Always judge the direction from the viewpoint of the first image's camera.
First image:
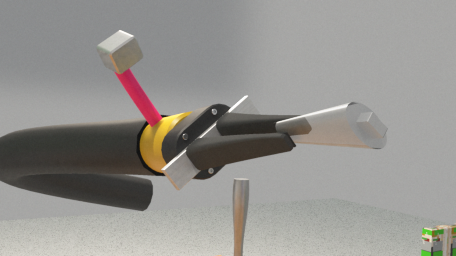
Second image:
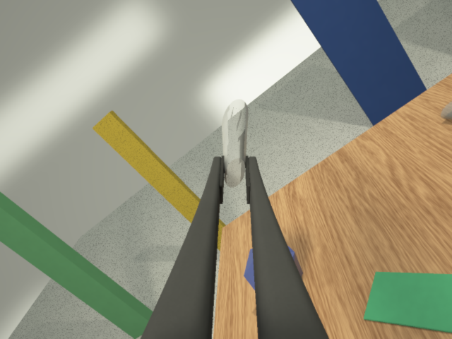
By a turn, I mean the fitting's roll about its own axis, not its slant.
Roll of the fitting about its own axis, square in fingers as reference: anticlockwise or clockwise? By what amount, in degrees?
15° anticlockwise
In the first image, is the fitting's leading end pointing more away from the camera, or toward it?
Toward
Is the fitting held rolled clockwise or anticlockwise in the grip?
Anticlockwise
